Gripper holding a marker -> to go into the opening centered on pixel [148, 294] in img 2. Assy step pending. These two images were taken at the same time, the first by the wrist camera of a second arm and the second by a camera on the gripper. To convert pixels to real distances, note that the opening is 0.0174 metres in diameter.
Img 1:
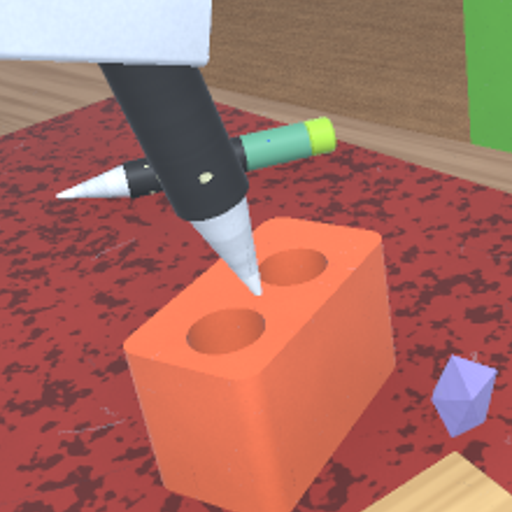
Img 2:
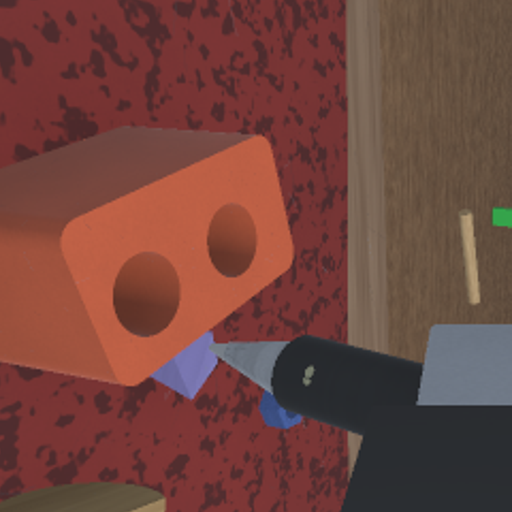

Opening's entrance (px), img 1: (226, 330)
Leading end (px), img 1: (258, 293)
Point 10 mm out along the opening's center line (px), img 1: (217, 292)
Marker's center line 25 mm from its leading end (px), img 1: (214, 200)
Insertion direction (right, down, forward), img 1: [0.09, 0.88, 0.46]
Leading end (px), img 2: (212, 347)
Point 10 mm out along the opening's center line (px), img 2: (189, 300)
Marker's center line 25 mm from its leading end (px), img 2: (298, 372)
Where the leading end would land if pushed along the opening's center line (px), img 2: (165, 339)
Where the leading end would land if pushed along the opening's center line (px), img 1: (267, 339)

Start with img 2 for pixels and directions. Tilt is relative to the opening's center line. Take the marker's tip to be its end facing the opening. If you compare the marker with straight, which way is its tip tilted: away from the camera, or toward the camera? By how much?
Away from the camera, 13 degrees

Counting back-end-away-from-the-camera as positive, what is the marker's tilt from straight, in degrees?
-13 degrees

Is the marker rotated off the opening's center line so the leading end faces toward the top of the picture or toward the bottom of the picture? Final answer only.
Up

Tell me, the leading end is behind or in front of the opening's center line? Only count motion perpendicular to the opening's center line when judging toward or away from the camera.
Behind

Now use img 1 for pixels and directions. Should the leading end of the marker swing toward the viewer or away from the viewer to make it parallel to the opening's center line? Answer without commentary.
Toward

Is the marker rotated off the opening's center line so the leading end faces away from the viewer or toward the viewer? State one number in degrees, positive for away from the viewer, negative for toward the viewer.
7
